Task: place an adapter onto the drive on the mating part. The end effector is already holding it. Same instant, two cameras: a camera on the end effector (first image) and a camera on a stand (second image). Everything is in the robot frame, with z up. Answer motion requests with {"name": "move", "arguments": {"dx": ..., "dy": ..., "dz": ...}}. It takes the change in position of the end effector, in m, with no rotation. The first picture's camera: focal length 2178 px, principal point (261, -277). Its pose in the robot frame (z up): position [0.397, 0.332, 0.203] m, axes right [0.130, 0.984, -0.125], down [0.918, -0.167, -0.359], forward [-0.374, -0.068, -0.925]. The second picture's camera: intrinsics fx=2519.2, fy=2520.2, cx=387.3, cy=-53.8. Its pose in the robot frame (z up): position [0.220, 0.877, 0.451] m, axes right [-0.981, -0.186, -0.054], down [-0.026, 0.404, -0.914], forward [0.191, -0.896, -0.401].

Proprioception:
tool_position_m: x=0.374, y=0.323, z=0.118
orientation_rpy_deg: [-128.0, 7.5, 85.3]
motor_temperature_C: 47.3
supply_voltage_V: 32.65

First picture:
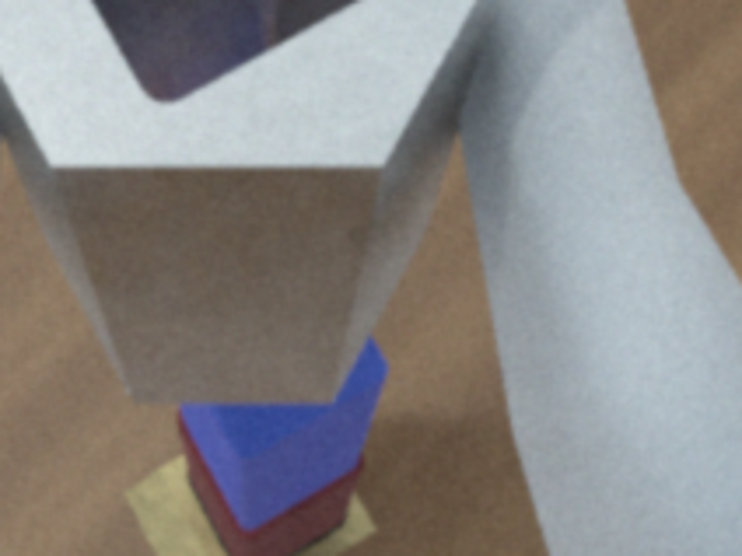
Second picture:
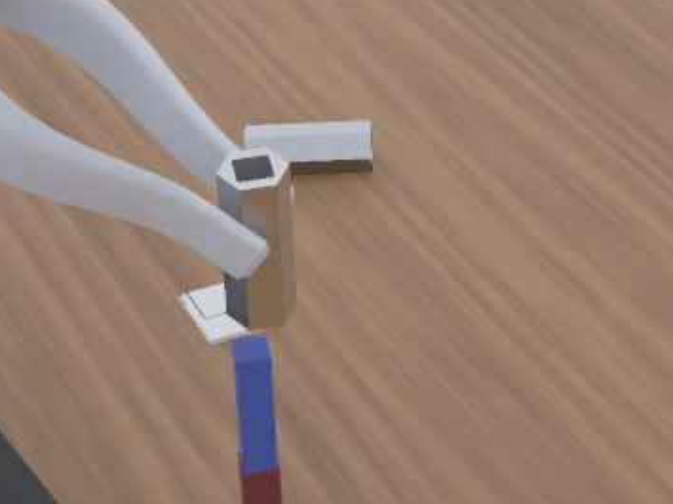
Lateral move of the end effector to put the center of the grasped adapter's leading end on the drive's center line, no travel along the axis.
{"name": "move", "arguments": {"dx": 0.003, "dy": 0.002, "dz": 0.000}}

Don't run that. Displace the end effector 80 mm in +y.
{"name": "move", "arguments": {"dx": 0.000, "dy": 0.080, "dz": 0.000}}
